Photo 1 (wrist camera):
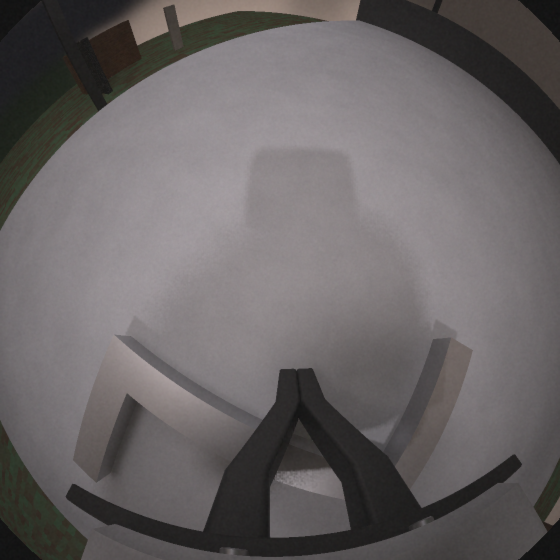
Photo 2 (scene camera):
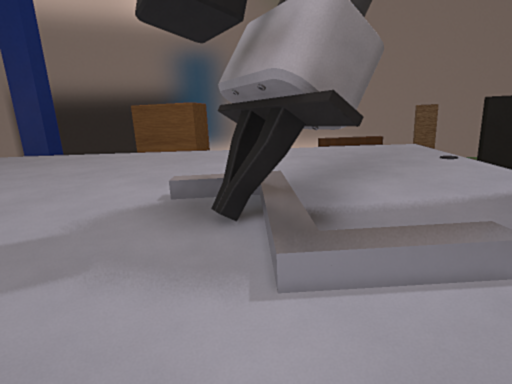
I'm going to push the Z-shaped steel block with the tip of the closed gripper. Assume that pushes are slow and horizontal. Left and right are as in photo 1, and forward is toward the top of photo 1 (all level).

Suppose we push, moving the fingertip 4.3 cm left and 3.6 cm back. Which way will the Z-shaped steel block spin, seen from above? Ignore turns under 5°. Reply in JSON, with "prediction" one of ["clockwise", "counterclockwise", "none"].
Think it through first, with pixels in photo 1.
The push goes from (295, 380) to (204, 446).
In photo 1, it goes mostly left.
The center of mass is at (259, 445).
The push's line passes above the center of mass.
Pushing left, above the center of mass, turns it counterclockwise.
Answer: {"prediction": "counterclockwise"}

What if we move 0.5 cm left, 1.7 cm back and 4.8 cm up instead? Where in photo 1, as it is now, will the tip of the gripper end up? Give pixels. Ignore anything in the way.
(292, 468)

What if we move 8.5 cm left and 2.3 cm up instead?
(99, 368)

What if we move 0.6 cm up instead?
(297, 382)
